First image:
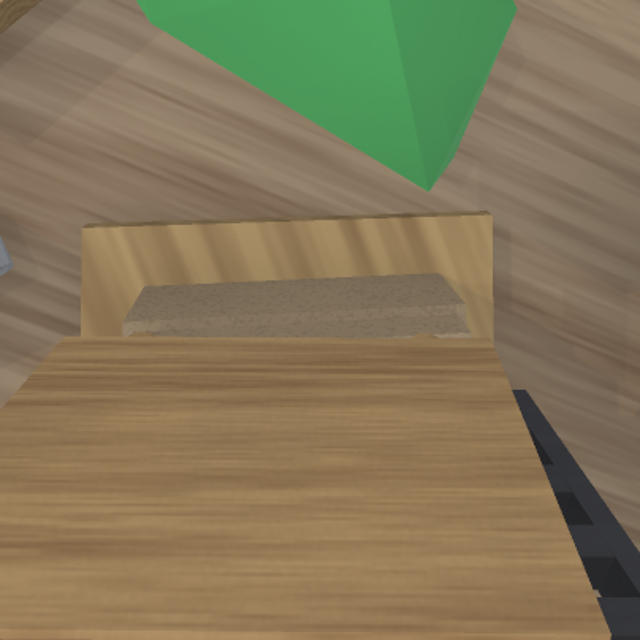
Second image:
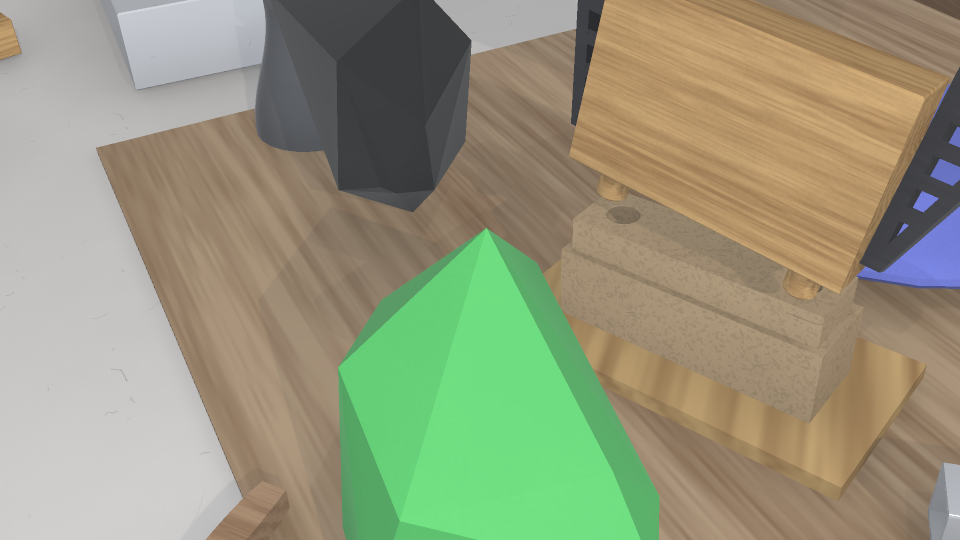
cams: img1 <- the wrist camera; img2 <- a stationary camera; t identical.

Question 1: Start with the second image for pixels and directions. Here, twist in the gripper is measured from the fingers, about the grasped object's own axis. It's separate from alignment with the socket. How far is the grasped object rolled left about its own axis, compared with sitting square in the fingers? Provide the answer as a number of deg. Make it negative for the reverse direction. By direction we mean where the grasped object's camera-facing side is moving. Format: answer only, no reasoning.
+1
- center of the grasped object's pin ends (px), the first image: (284, 350)
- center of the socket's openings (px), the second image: (708, 246)
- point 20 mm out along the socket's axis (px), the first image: (310, 459)
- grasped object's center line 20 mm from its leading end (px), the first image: (266, 437)
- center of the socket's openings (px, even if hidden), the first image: (303, 390)
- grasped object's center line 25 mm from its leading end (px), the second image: (733, 140)
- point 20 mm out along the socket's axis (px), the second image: (716, 173)
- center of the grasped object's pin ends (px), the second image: (700, 240)
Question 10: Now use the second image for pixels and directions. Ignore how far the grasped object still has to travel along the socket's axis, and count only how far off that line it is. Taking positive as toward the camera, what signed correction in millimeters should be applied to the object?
-12.8 mm
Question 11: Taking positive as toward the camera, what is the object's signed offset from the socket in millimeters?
+12.8 mm
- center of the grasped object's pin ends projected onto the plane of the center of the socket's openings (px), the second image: (696, 277)
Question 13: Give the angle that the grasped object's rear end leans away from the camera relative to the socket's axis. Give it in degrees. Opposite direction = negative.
+3
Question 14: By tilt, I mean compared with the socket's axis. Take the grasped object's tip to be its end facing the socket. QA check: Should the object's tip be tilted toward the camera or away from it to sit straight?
The tip should be tilted 3° away from the camera.
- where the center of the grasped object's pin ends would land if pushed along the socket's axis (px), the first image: (282, 325)
